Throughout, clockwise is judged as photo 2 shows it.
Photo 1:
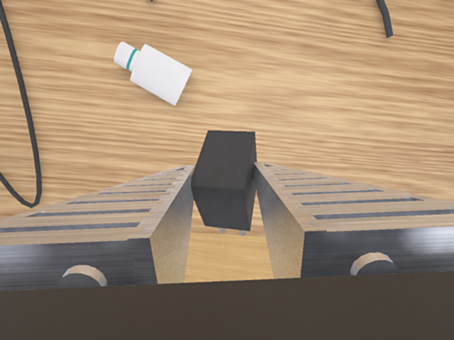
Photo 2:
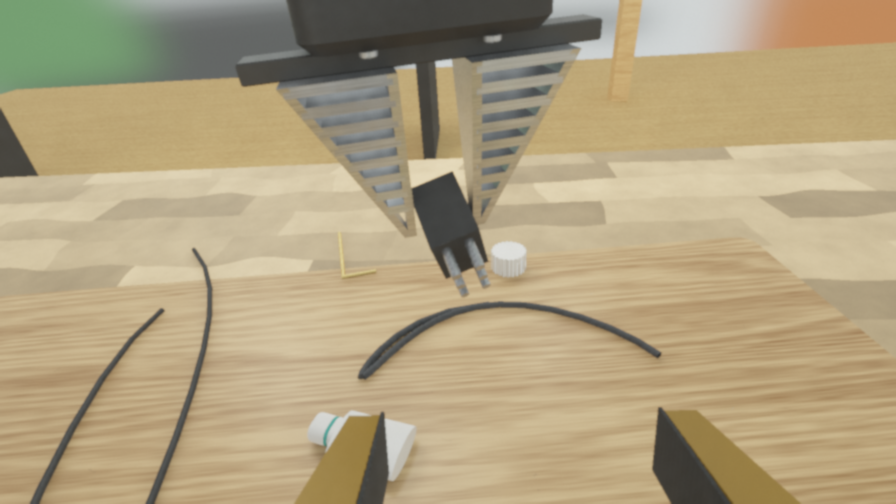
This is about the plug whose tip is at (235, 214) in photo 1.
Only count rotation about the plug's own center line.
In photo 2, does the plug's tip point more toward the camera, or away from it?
toward

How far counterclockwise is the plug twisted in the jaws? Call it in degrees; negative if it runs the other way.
13

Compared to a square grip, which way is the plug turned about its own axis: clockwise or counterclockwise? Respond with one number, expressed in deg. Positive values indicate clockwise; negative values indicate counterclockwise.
-13
